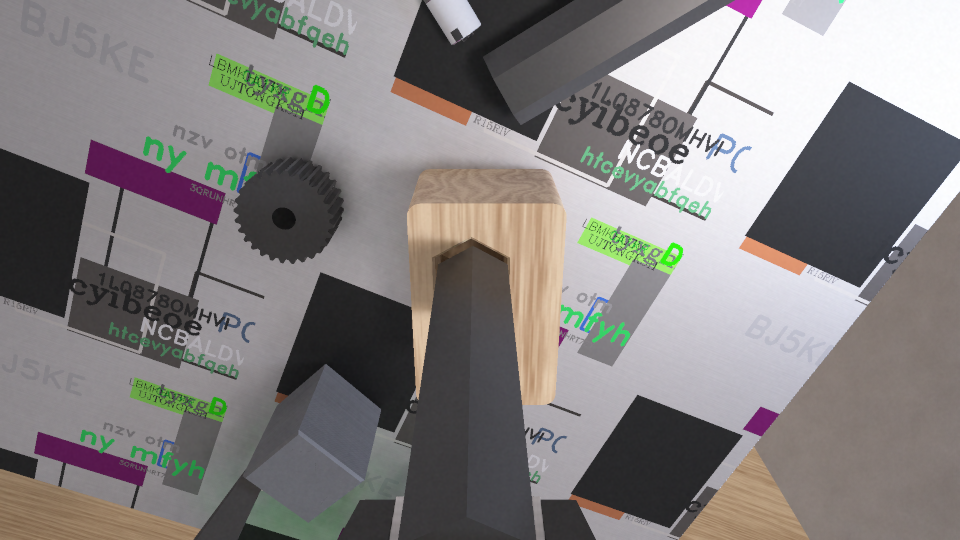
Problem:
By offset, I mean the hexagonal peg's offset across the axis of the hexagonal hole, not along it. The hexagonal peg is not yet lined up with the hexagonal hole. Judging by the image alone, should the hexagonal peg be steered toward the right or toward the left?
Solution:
Toward the left
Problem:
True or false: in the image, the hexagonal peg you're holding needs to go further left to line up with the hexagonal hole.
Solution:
True
